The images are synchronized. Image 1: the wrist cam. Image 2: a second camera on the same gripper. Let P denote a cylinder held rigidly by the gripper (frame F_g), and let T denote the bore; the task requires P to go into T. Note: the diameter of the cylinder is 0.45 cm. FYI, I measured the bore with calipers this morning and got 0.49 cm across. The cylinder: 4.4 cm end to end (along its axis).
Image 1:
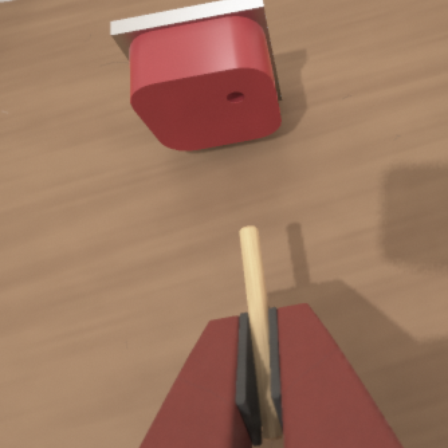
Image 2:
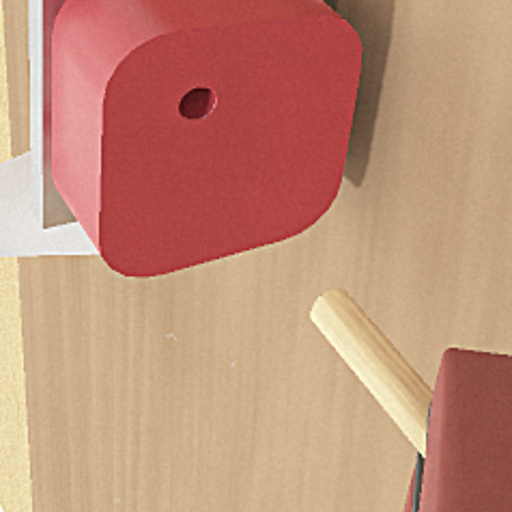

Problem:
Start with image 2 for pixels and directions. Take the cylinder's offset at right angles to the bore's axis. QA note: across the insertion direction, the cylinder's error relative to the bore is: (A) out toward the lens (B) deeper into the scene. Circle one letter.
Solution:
A
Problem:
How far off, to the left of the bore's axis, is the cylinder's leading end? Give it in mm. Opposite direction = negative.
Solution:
3.6
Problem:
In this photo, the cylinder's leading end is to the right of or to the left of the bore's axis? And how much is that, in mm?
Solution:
3.6 mm left
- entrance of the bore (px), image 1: [235, 97]
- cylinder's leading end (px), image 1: [248, 228]
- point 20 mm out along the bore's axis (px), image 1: [244, 160]
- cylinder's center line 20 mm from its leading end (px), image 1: [259, 315]
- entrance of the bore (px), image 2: [198, 103]
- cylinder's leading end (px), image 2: [327, 302]
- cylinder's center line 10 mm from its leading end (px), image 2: [379, 364]
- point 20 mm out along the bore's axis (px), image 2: [271, 187]
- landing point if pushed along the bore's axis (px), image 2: [166, 112]
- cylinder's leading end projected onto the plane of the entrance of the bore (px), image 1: [230, 89]
